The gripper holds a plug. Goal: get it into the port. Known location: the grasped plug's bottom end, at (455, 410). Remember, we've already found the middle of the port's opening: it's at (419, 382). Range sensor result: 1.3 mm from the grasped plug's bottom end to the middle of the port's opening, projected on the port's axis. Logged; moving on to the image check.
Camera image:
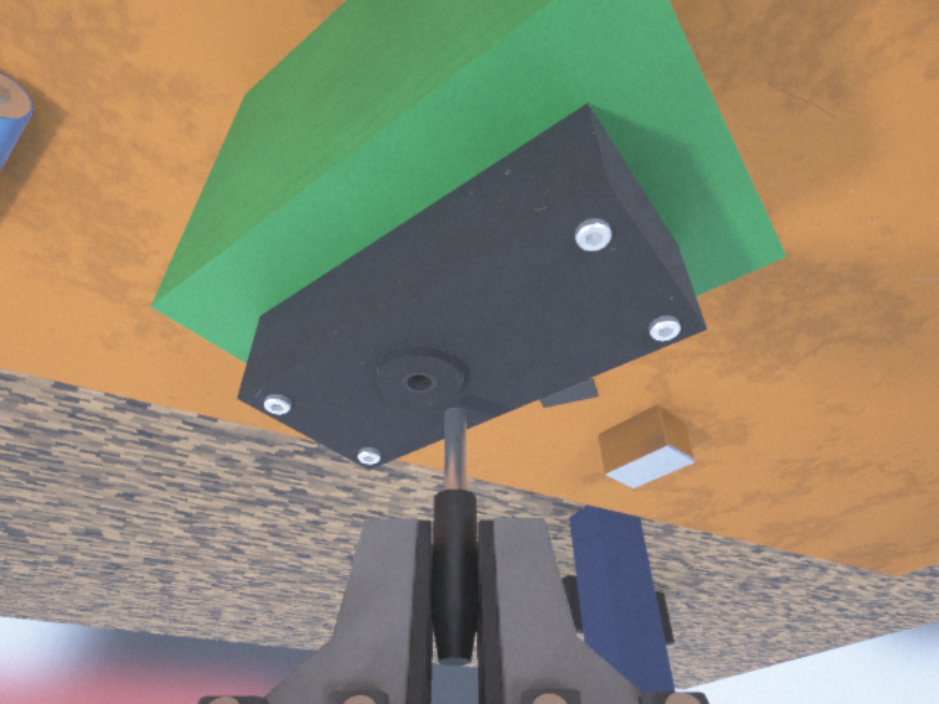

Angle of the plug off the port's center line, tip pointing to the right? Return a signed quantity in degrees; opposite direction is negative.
0

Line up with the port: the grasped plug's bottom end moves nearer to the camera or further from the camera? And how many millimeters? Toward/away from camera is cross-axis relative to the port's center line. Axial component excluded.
6.9 mm nearer

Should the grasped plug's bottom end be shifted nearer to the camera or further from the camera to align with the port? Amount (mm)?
6.9 mm nearer

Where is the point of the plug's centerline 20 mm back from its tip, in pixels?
(455, 509)

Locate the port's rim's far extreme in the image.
(419, 389)

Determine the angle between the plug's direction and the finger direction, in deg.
14

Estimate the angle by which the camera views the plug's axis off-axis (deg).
56

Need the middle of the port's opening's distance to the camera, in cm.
11.0 cm

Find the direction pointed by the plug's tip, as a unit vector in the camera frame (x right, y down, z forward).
[-0.01, -0.77, 0.64]

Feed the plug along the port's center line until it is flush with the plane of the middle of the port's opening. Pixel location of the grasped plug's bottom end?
(455, 404)
